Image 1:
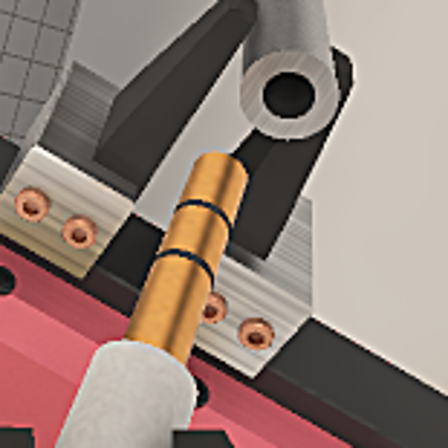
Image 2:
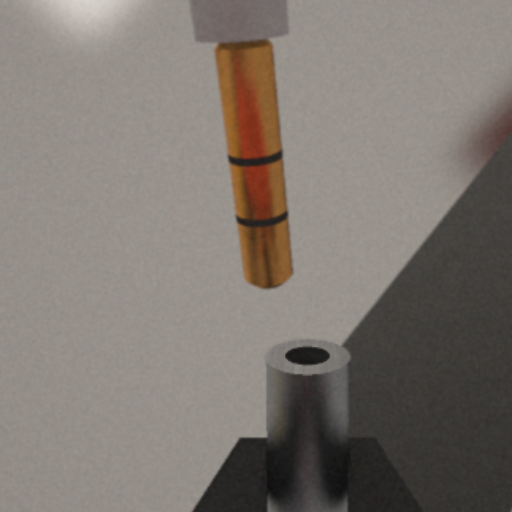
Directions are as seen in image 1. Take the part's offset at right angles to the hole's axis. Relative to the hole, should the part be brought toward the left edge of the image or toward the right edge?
It should be brought toward the right edge.
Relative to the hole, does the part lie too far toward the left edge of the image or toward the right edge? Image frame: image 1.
It lies too far toward the left edge.
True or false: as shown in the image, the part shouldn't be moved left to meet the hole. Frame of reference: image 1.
True
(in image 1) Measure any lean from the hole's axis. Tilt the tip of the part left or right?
Left
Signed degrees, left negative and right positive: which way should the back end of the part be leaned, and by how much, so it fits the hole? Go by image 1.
+11.3°
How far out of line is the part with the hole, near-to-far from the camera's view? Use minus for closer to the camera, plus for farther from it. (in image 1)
+3.2 mm
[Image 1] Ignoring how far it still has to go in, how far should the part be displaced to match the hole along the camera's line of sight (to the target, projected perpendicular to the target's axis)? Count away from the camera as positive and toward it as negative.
-3.2 mm
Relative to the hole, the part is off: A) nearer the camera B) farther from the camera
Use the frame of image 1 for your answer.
B
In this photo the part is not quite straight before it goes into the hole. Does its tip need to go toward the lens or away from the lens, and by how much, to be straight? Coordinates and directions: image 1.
Away from the lens, 11.0°
